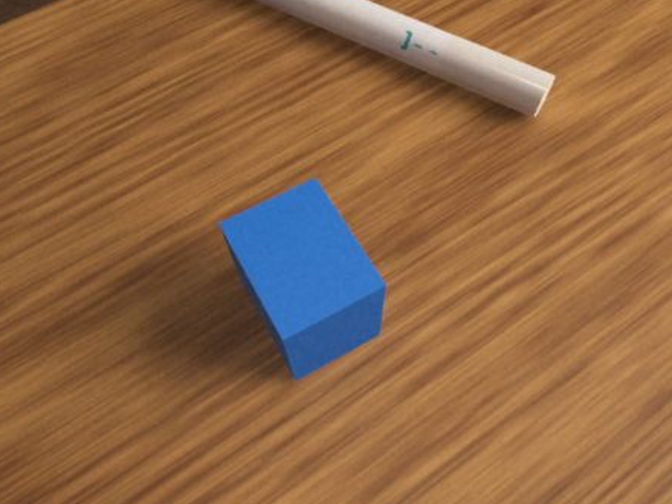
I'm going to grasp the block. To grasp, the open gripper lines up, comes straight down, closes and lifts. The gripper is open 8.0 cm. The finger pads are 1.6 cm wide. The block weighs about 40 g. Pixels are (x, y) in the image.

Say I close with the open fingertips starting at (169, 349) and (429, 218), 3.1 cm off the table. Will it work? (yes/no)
yes
